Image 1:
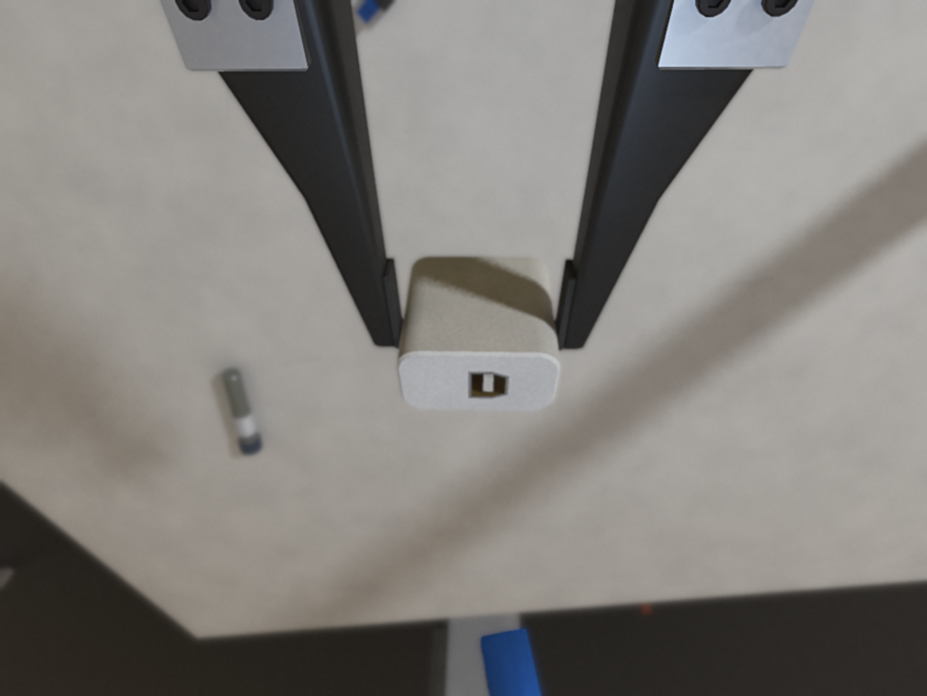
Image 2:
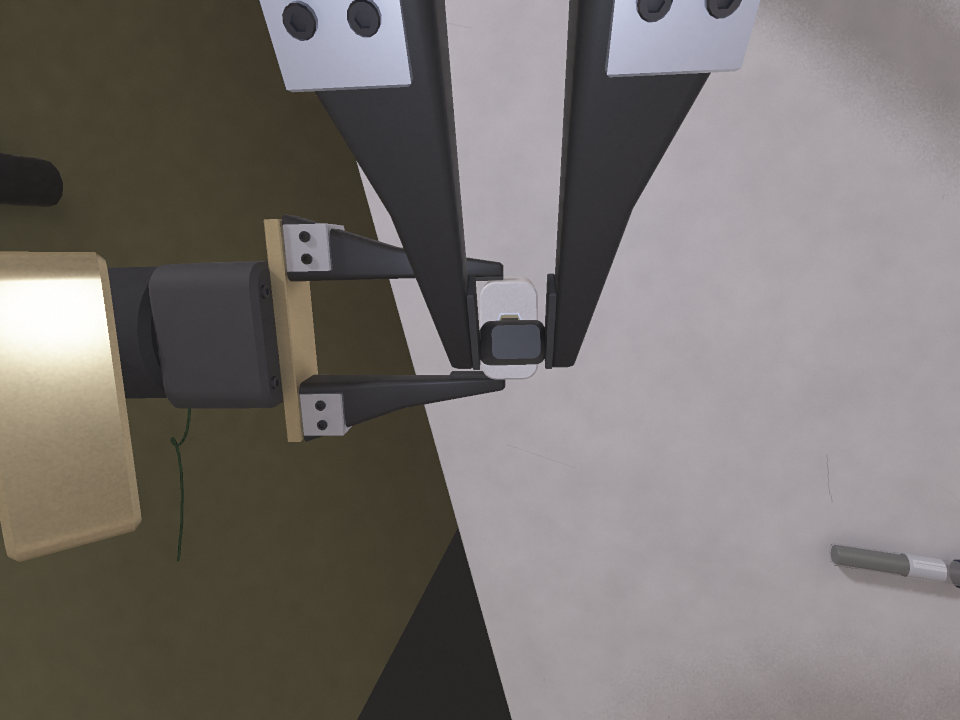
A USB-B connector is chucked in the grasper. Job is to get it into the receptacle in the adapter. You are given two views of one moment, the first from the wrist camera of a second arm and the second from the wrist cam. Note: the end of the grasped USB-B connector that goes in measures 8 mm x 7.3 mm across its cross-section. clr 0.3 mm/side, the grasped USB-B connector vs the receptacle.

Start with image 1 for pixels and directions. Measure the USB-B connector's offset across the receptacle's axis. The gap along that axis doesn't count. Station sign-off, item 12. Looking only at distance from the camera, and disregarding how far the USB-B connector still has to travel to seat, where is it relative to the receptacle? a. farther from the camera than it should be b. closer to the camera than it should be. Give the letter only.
b

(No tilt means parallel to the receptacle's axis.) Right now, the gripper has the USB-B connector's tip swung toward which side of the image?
Left

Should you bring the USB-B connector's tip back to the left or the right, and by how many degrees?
The right, 12°

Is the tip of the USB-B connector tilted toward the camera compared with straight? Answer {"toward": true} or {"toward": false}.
{"toward": true}

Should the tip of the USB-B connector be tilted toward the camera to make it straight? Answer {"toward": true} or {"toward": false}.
{"toward": false}

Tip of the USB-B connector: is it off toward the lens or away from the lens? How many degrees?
Toward the lens, 6°

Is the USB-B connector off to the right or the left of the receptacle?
It's off to the right.

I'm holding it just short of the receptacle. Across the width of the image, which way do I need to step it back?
To the left.
